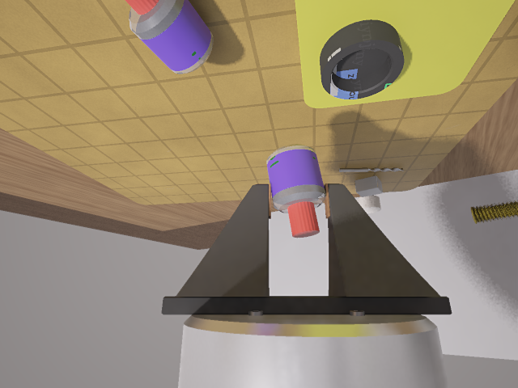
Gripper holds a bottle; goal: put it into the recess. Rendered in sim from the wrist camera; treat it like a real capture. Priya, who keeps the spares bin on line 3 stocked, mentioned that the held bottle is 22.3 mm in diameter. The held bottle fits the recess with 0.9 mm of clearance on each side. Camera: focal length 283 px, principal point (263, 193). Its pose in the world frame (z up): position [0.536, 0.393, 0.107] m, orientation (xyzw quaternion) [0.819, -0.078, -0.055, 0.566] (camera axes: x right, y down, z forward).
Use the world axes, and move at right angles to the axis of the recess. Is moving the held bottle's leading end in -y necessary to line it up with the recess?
No
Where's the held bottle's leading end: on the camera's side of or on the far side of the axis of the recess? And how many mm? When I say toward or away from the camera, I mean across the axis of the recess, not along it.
11.0 mm to the far side
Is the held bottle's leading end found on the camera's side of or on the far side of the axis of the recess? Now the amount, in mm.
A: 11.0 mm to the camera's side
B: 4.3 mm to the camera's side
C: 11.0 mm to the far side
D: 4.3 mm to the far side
C
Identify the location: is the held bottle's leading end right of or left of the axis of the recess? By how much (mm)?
33.0 mm left
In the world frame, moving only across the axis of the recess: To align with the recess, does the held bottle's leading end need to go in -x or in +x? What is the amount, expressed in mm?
32.3 mm +x
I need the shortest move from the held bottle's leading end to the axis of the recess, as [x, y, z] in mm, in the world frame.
[32.3, 13.0, 0.0]
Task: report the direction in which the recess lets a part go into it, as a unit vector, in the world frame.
[0.00, 0.00, -1.00]
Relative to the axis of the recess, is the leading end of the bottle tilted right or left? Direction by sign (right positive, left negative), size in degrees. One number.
-8
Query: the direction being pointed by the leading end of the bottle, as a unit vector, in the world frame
[-0.14, 0.01, -0.99]
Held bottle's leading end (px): (290, 155)
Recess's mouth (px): (361, 73)
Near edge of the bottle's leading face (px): (287, 145)
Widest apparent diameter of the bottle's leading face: 41 px
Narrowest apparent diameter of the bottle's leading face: 19 px
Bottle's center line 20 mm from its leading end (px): (298, 195)
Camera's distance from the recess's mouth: 13.7 cm
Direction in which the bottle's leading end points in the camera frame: [-0.14, -0.92, 0.37]
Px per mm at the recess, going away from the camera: 1.7
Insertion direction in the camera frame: [0.00, -0.94, 0.35]
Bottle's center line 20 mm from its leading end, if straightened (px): (292, 196)
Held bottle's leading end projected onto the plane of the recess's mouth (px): (288, 102)
